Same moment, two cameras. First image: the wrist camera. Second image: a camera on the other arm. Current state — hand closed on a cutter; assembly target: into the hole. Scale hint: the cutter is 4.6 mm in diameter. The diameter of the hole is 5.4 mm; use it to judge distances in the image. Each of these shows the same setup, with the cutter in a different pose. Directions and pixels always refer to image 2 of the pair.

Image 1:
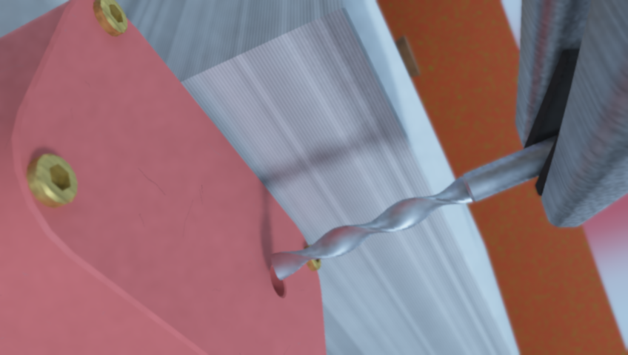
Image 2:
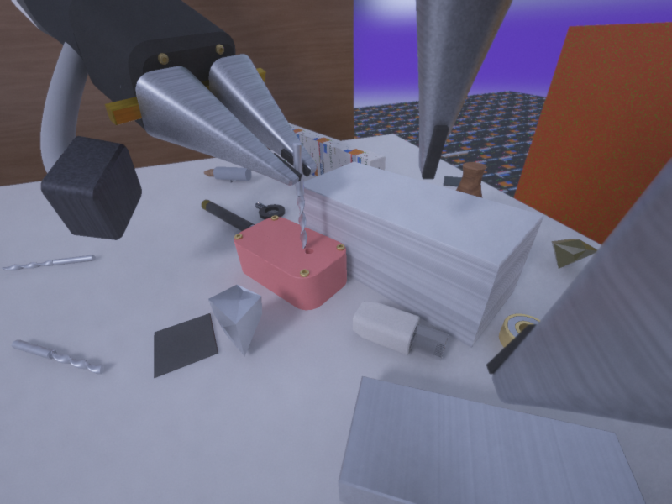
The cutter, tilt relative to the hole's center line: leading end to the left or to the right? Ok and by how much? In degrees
Left, 2 deg

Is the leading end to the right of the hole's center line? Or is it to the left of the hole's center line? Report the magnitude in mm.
Left, 2.8 mm

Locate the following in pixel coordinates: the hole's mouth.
[309, 250]

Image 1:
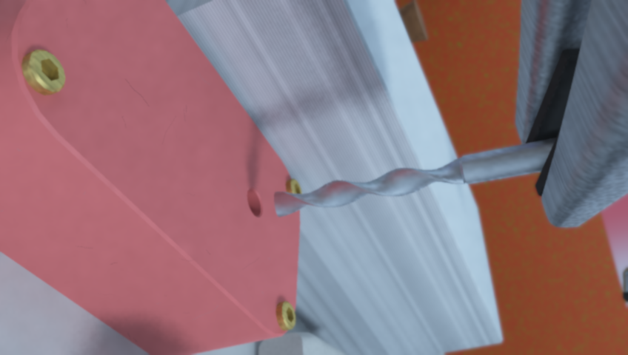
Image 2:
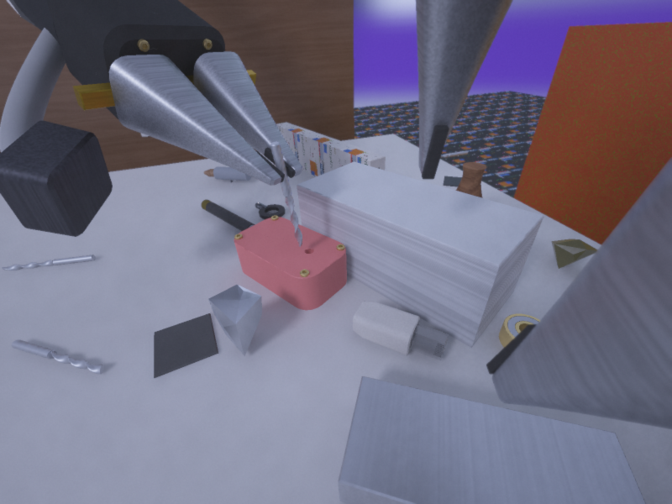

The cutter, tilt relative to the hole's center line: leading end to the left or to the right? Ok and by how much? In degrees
Right, 5 deg

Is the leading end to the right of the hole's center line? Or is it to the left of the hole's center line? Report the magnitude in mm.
Left, 4.7 mm

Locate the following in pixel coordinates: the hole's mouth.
[309, 250]

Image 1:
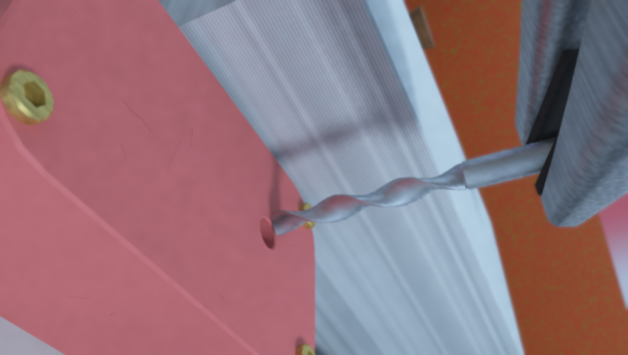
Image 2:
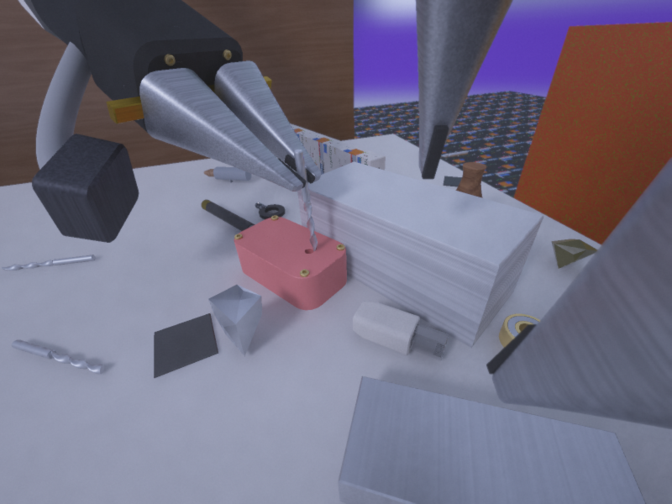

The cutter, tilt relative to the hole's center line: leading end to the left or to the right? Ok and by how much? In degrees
Right, 3 deg

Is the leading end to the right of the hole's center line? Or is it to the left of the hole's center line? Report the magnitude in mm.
Right, 3.5 mm

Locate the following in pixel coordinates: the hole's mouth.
[309, 250]

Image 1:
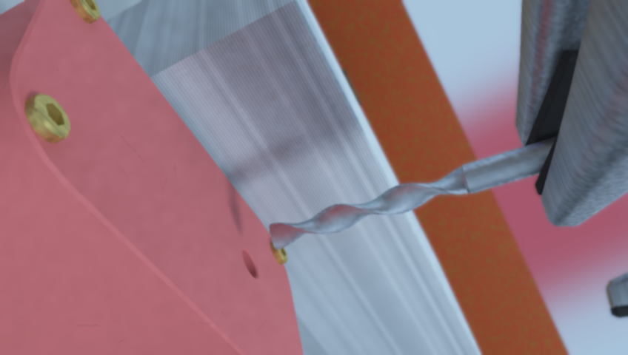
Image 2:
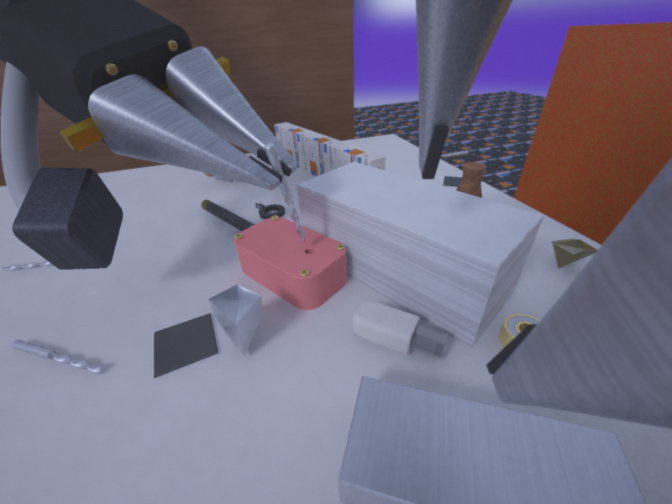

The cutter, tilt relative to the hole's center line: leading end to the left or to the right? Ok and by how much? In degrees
Right, 10 deg

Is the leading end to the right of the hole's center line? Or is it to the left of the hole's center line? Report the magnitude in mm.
Left, 2.7 mm

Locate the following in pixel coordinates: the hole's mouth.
[309, 250]
